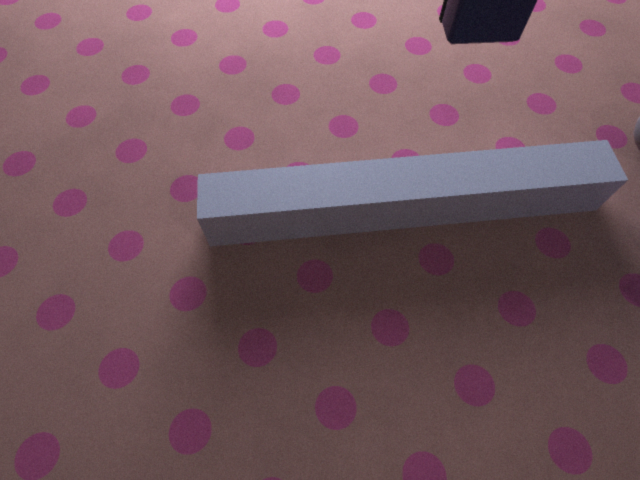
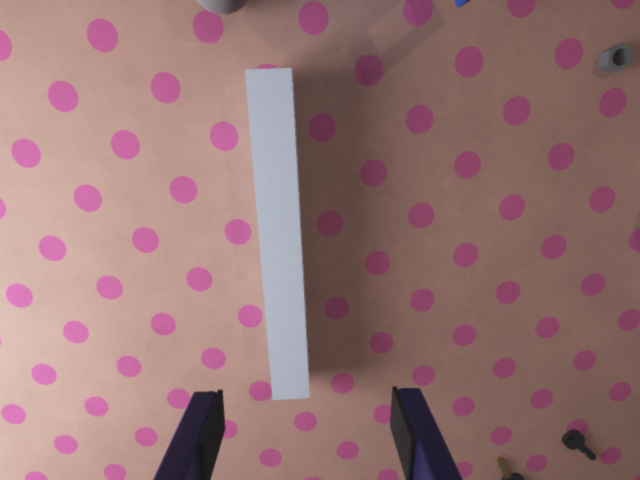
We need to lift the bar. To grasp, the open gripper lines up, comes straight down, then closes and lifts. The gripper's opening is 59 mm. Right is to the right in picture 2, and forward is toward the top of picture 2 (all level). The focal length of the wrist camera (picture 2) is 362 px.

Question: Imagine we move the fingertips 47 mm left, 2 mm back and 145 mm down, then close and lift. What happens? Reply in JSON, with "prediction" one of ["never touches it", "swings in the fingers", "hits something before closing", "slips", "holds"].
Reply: {"prediction": "hits something before closing"}

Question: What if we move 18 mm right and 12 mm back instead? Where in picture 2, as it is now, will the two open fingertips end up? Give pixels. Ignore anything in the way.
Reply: [276, 435] and [437, 432]

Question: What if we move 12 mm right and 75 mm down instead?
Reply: [275, 314] and [381, 313]
